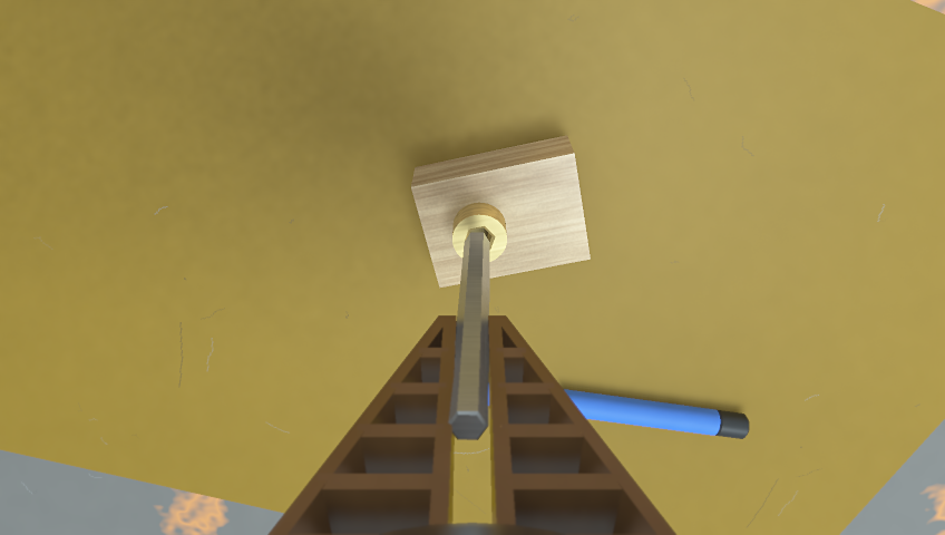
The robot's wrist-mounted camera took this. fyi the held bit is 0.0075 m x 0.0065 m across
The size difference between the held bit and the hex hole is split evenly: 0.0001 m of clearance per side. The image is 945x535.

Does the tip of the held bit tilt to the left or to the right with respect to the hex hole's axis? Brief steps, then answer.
Tip at (477, 241)
50 mm back along its center line: (472, 331)
If it were straight, that would be at (478, 343)
The difference has a component of 6.0 px to the left
At about 4.47 px/mm, that's 6.0 / 4.47 = 1.3 mm
Its tail end leans asin(1.3 / 50) = 1° that way, so its tip points to the right
=> right
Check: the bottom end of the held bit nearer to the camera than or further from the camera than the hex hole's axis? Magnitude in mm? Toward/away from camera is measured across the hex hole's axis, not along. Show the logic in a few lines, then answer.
Tip at (477, 241), hex hole at (479, 239)
Gap along the axis ≈ 8.7 mm
Pushed straight in, it lands at (476, 228)
Its miss has a component of 11.1 px nearer to the camera
Scale that way ≈ 2.95 px/mm
Offset = 11.1 / 2.95 = 3.8 mm
=> 3.8 mm nearer
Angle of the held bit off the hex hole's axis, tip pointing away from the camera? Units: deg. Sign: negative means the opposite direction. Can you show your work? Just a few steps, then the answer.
Tip at (477, 241)
50 mm back along its center line: (472, 331)
If it were straight, that would be at (478, 343)
The difference has a component of 11.2 px nearer to the camera
At about 3.66 px/mm, that's 11.2 / 3.66 = 3.1 mm
Its tail end leans asin(3.1 / 50) = 4° that way, so its tip points further from the camera
=> 4
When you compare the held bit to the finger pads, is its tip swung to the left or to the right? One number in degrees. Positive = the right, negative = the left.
2
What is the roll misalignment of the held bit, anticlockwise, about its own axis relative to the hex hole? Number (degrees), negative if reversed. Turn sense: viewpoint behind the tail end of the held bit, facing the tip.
-12
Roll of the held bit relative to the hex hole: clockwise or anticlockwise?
clockwise
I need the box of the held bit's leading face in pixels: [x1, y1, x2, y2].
[466, 233, 487, 250]
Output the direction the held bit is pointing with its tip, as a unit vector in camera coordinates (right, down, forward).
[0.03, -0.44, 0.90]
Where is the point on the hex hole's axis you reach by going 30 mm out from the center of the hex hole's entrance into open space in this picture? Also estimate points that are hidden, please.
(480, 290)
